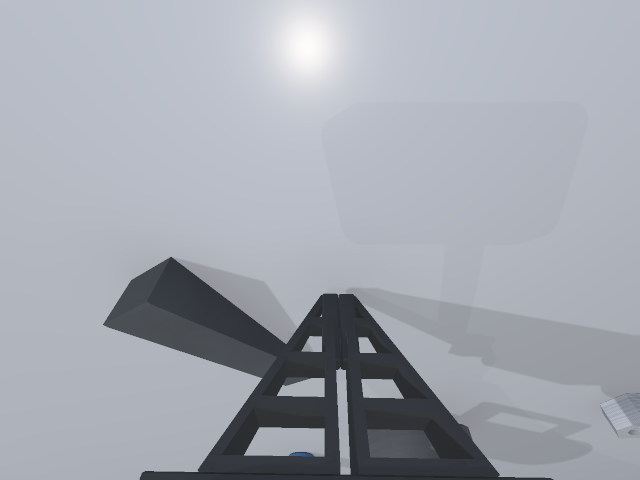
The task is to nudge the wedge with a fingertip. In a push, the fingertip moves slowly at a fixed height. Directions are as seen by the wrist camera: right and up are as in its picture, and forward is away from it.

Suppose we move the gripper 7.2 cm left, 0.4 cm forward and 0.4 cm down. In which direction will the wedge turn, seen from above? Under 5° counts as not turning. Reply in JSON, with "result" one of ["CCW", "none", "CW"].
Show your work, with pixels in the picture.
The push goes from [337, 298] to [178, 306].
In the picture, it goes mostly left.
The center of mass is at [217, 332].
The push's line passes above the center of mass.
Pushing left, above the center of mass, turns it counterclockwise.
Answer: {"result": "CCW"}

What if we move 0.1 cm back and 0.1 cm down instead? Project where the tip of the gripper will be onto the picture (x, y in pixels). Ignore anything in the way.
[337, 302]

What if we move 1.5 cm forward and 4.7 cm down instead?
[336, 389]

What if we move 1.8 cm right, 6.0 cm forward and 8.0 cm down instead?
[361, 407]

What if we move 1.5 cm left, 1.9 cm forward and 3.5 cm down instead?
[304, 360]
